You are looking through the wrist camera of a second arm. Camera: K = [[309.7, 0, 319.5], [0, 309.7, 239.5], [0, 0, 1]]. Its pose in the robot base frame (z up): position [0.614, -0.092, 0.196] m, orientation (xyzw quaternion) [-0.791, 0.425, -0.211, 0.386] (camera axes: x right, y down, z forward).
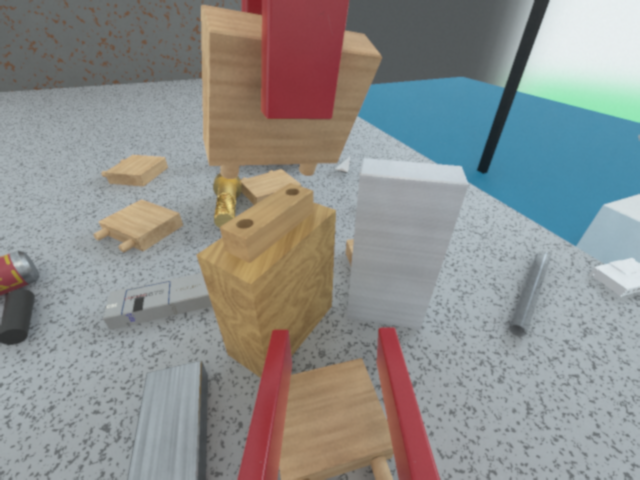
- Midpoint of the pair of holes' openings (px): [270, 206]
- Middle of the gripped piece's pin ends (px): [269, 172]
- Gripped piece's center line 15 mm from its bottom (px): [276, 139]
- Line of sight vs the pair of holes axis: 59°
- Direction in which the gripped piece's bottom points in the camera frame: [-0.28, 0.56, 0.78]
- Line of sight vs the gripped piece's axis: 48°
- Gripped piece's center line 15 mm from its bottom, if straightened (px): [265, 132]
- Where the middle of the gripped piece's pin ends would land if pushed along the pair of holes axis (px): [273, 208]
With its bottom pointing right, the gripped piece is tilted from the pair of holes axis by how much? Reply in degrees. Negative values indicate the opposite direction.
-13
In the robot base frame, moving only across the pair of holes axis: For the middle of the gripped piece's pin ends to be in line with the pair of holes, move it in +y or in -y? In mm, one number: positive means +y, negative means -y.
2.2
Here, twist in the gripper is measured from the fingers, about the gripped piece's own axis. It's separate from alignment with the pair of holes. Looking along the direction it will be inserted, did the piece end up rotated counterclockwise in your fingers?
Yes
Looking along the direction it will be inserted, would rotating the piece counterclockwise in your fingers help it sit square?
No
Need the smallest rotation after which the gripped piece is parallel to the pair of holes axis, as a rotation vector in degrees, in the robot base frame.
[-22, 4, 0]
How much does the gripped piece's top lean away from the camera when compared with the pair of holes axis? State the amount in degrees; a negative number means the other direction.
-19
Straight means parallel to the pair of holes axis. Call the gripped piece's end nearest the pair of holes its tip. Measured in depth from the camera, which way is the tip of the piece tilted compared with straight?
Away from the camera
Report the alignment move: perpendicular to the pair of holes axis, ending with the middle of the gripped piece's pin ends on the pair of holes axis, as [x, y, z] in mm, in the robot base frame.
[0.7, 2.2, 0.0]
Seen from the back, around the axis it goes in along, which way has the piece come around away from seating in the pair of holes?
Clockwise
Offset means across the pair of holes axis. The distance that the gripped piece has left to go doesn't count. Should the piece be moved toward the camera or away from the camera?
away from the camera
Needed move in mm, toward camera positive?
-2.0 mm
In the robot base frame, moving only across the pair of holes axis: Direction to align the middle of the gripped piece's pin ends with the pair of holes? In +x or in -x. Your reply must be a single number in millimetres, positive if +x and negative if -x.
0.7
